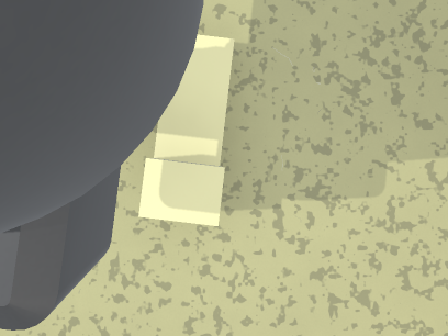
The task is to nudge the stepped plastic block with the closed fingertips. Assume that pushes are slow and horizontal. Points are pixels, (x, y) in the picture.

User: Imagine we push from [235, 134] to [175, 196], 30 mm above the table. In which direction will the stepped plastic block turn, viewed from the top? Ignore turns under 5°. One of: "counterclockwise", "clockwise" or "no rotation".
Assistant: clockwise
